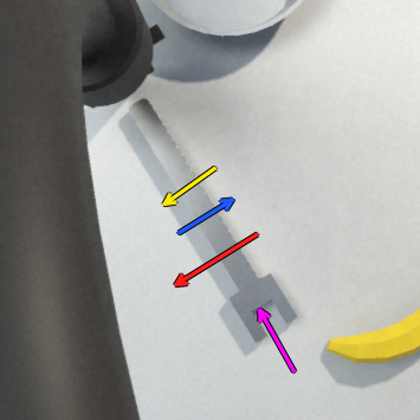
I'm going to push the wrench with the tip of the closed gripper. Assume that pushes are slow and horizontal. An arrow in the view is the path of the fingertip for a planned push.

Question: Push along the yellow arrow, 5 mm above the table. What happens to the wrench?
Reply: It slides, and turns counterclockwise by about 20° (seen from above).
